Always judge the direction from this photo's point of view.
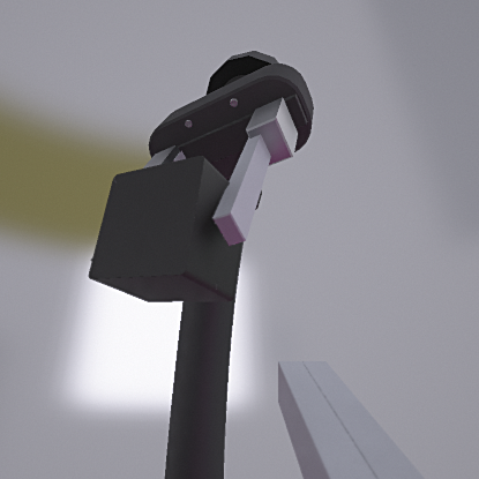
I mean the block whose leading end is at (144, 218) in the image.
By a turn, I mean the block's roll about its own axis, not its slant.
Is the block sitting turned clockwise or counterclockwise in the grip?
clockwise
